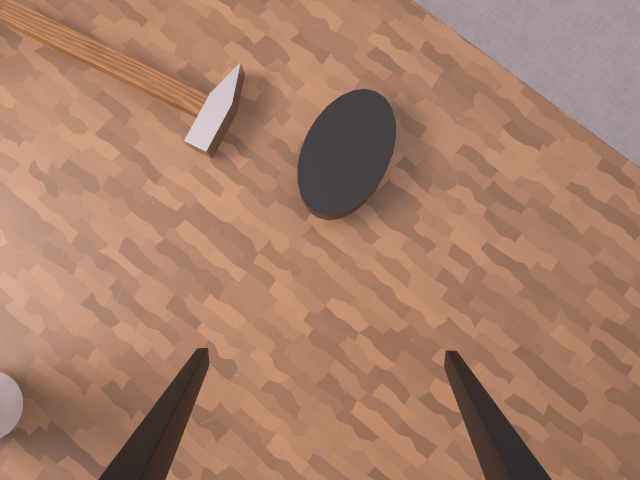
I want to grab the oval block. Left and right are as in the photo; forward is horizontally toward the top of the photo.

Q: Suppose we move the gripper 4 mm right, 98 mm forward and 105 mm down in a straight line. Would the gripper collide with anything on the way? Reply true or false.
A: false
